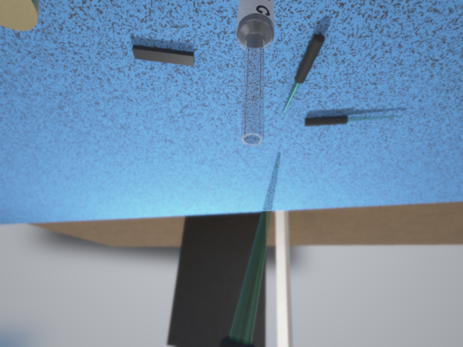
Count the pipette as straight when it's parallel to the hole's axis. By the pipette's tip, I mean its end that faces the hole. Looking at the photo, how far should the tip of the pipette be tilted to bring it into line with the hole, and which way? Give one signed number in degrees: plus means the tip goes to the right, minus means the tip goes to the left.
-11.2°
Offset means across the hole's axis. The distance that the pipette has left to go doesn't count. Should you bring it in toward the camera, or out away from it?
Out away from it
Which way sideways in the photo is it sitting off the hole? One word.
right
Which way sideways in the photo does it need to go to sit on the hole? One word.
left
